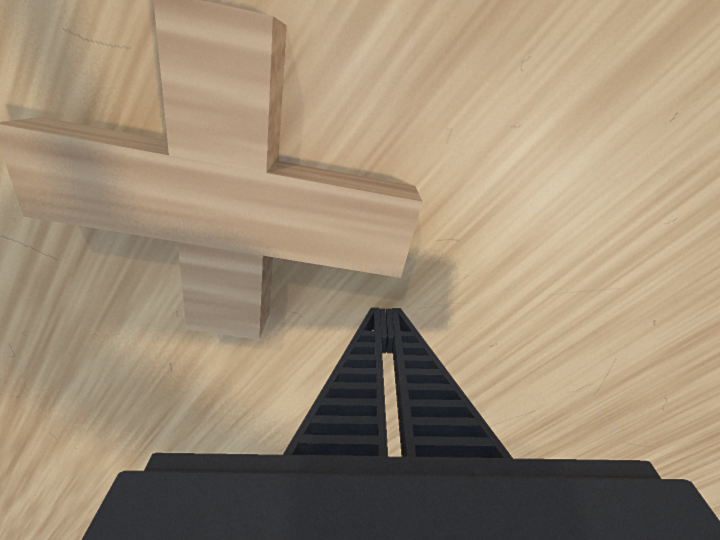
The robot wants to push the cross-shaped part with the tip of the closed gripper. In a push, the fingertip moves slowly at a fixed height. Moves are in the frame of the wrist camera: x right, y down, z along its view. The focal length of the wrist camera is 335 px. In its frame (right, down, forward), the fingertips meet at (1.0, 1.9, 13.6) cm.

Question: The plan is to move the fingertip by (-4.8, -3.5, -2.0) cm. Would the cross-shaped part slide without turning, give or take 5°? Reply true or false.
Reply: true

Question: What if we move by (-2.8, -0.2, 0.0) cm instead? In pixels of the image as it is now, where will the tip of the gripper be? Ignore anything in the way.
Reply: (315, 312)

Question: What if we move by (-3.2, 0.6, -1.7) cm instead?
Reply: (299, 339)
